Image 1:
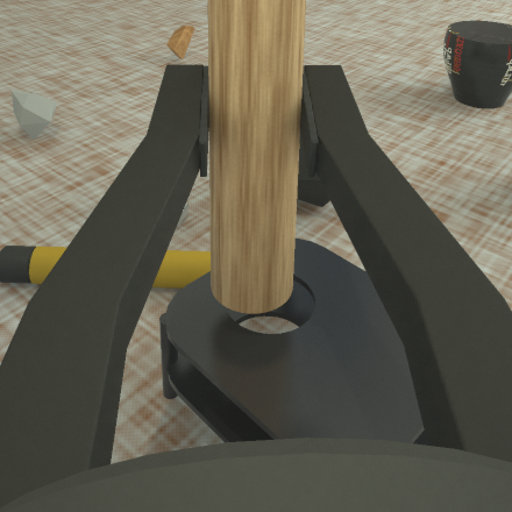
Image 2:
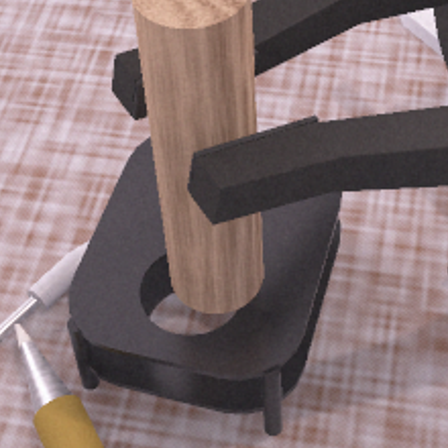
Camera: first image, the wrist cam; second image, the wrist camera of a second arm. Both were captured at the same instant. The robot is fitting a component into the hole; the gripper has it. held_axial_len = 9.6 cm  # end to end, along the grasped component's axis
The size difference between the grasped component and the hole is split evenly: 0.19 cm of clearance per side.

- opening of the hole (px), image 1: (269,299)
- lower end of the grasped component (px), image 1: (251,284)
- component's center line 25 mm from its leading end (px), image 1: (253,209)
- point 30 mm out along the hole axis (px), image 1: (272,214)
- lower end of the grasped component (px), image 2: (217,274)
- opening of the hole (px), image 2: (192,289)
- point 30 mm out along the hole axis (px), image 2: (183,218)
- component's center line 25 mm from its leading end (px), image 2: (211,212)
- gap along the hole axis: 10 mm
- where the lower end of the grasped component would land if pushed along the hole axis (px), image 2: (219,296)
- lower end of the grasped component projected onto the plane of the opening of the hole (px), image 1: (251,311)
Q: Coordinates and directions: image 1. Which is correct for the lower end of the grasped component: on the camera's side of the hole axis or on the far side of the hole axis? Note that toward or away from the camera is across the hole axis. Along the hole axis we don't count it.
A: camera's side
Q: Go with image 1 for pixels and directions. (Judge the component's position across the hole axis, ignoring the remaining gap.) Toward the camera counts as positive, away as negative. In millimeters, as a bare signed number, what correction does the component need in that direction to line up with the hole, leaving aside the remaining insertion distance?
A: -5
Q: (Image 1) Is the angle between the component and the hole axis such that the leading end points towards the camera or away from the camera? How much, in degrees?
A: 0°
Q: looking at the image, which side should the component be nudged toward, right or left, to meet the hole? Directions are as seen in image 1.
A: right
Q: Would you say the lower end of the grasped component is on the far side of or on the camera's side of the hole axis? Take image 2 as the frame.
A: camera's side
